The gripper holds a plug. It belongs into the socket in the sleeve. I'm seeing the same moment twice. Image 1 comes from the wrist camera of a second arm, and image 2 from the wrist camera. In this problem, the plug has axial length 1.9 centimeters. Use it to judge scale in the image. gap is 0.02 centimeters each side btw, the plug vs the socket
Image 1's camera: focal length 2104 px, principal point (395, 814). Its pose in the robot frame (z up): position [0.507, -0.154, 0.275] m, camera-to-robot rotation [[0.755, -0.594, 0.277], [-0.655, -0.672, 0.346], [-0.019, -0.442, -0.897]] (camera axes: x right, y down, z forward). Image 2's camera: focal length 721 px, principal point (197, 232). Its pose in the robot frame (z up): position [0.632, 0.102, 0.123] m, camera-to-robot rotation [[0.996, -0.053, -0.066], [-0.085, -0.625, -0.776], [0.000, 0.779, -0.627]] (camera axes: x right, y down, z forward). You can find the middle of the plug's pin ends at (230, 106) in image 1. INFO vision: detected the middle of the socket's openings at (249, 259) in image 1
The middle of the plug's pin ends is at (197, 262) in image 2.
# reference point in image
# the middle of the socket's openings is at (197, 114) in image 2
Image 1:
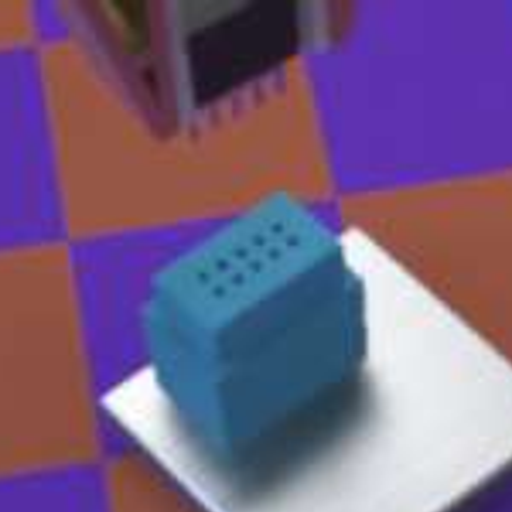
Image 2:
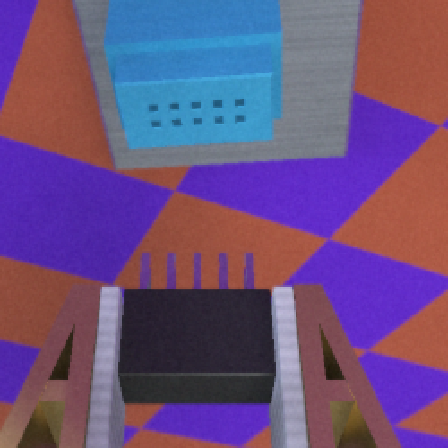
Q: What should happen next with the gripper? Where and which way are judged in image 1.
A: Twist the plug 5° counterclockwise, as seen from its rear end. Then slide it straight in.
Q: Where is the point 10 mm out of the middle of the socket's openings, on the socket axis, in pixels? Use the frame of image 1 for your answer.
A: (243, 211)
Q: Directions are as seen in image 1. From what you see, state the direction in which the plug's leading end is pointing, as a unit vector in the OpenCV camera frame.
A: [0.02, 0.44, 0.90]
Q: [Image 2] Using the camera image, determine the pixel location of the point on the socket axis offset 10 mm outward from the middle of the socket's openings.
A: (197, 158)
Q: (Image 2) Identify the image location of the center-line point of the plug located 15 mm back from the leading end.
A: (197, 359)
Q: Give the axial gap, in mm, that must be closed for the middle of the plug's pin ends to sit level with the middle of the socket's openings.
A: 30.2 mm
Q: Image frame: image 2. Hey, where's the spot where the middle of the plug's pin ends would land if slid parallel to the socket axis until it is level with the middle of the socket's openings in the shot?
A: (197, 114)
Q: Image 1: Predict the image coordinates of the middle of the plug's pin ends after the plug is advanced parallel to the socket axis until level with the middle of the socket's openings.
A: (249, 259)
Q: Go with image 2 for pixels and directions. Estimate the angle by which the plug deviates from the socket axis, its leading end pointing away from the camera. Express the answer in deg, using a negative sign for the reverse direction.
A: 0
